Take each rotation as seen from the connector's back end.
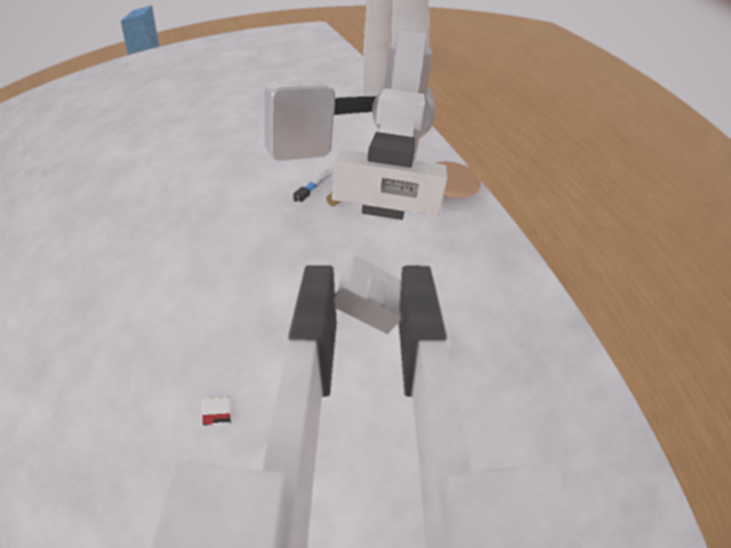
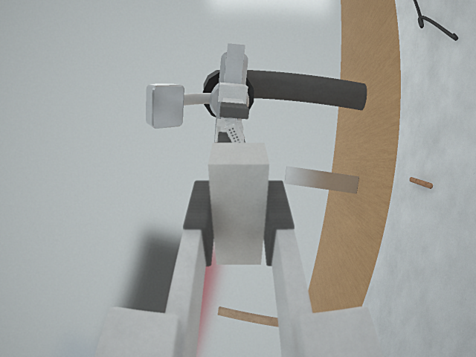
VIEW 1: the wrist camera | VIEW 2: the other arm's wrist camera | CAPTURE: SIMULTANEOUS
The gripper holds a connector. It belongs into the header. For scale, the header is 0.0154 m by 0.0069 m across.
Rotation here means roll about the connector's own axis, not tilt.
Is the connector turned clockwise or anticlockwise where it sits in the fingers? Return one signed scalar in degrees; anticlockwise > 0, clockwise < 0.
-30
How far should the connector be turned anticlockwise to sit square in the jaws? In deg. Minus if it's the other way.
30
